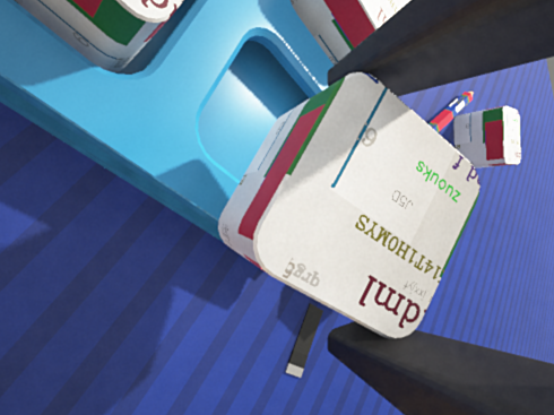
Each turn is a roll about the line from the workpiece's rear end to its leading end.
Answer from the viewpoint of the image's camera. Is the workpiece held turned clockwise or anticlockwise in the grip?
Clockwise
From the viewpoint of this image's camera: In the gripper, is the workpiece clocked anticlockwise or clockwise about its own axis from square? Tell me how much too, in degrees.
Clockwise, 29.9 degrees
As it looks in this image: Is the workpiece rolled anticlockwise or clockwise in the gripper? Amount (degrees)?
Clockwise, 29.9 degrees
